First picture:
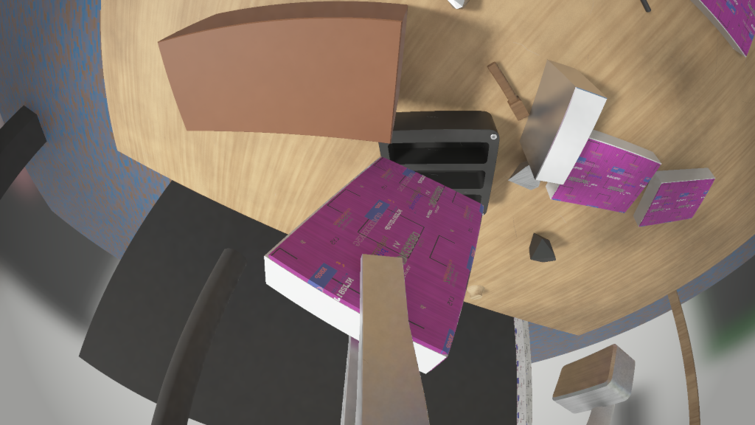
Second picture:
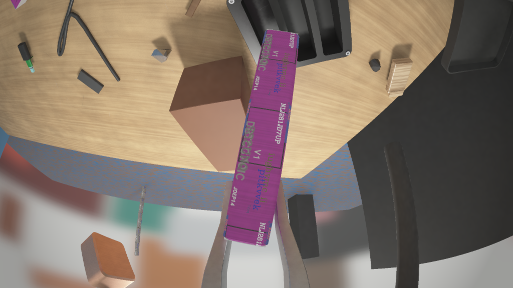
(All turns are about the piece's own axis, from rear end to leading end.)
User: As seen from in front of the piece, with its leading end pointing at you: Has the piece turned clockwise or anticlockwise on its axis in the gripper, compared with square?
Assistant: clockwise
